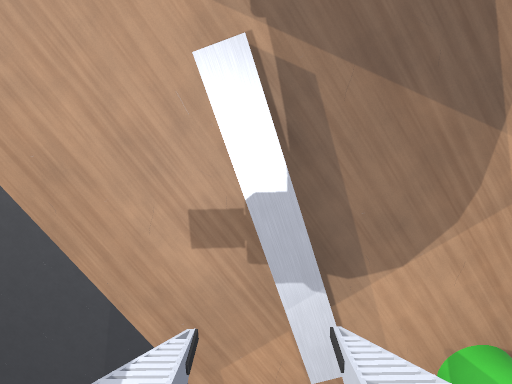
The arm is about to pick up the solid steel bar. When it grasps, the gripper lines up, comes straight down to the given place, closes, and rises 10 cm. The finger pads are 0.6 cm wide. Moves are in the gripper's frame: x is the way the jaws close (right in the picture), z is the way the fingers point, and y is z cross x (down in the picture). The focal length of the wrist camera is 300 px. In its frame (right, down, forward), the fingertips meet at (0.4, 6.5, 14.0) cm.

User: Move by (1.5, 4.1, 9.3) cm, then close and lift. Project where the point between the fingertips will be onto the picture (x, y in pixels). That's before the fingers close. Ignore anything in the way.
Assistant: (282, 291)

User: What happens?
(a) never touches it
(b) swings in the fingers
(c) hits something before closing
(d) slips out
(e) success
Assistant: c

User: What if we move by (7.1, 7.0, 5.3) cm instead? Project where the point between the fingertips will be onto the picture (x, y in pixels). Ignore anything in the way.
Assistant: (367, 360)
